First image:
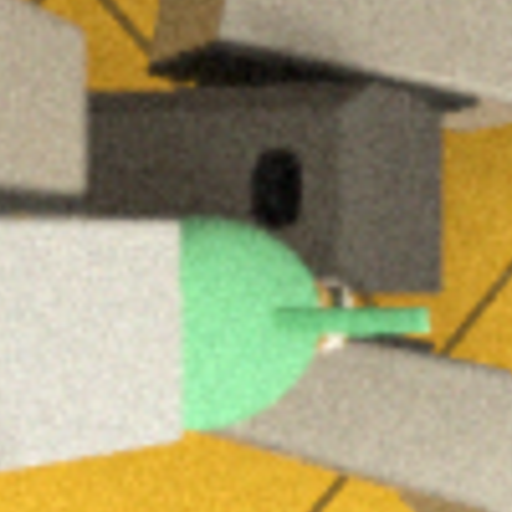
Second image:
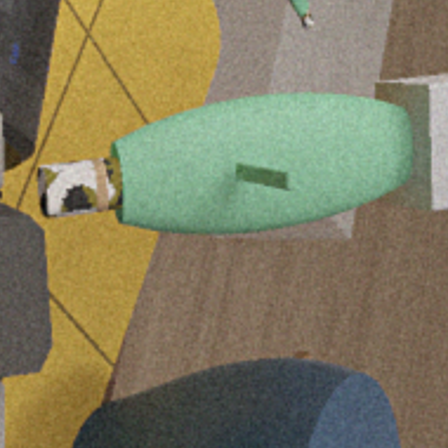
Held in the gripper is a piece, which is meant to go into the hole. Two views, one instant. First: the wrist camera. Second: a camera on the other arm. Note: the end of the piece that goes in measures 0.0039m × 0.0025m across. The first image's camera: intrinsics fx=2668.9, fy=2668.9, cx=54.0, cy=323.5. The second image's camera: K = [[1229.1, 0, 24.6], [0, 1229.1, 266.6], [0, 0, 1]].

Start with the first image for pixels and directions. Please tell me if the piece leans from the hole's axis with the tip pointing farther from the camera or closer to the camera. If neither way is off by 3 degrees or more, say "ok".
ok
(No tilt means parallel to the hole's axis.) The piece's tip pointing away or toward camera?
toward
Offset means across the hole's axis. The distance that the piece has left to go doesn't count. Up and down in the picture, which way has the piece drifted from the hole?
Down
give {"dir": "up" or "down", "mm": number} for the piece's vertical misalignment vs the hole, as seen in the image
{"dir": "down", "mm": 6.8}
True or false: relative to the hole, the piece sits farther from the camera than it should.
False
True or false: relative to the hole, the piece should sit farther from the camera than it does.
True
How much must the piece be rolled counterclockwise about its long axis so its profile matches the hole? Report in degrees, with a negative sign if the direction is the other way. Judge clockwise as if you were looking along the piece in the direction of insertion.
-1
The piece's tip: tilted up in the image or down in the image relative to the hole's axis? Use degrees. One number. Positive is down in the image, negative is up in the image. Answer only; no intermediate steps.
-1
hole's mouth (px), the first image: [276, 188]
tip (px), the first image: [329, 314]
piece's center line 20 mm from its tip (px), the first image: [190, 324]
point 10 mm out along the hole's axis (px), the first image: [214, 181]
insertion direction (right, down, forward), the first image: [0.40, -0.01, 0.92]
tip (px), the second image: [42, 192]
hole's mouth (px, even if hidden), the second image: [36, 279]
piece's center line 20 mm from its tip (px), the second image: [289, 160]
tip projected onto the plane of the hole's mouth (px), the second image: [40, 192]
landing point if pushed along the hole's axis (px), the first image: [330, 314]
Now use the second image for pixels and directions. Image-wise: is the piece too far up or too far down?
Too far up
